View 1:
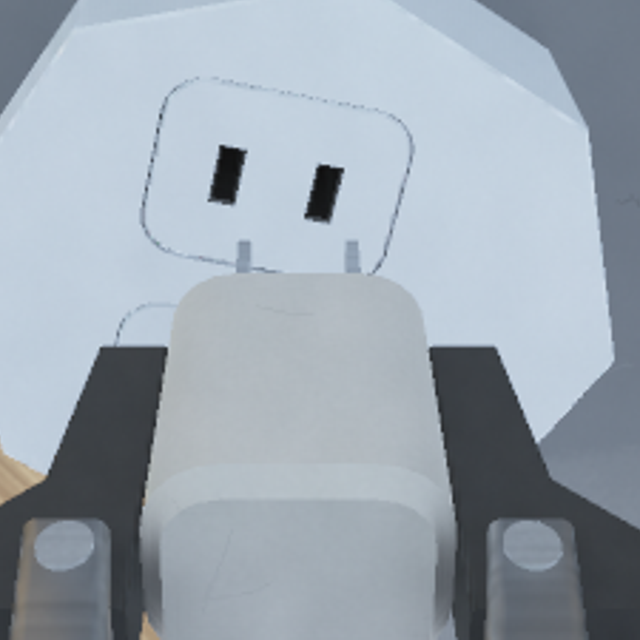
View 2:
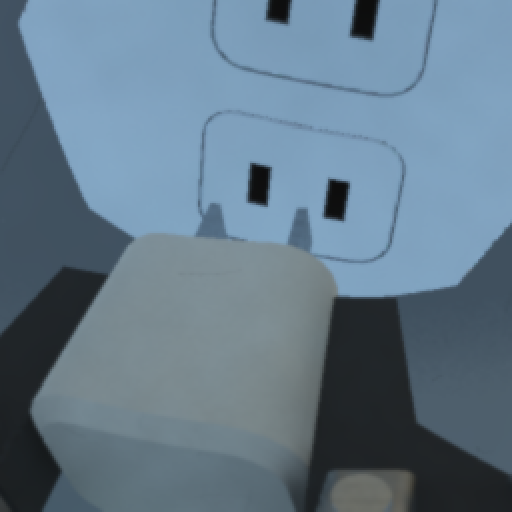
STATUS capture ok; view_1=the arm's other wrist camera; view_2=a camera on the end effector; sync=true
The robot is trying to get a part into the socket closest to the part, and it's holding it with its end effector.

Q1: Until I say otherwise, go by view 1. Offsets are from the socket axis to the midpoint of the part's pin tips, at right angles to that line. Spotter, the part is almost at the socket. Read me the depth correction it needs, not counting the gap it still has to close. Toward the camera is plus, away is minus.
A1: +3 mm
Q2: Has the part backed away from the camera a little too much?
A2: Yes
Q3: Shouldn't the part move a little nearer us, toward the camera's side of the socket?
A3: Yes
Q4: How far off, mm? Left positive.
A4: -3 mm
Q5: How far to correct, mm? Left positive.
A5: 3 mm
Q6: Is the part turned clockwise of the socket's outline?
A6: No.
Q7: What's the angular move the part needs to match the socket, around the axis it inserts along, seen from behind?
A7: 12.1 degrees clockwise
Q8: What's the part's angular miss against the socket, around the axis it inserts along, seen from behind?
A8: 12.1 degrees counterclockwise
